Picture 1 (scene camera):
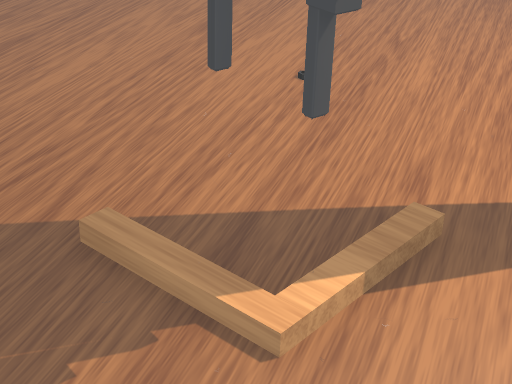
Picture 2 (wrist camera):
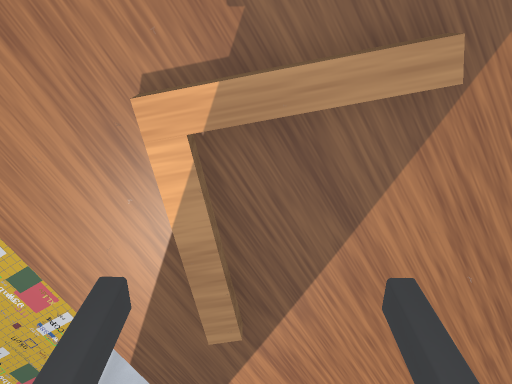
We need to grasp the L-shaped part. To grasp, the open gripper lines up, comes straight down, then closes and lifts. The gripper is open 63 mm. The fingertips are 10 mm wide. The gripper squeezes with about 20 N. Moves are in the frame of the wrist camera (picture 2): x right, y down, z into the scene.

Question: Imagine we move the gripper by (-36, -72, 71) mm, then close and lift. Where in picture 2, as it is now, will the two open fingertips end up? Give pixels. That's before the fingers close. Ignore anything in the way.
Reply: (103, 83) and (245, 84)

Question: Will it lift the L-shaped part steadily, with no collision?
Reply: No.
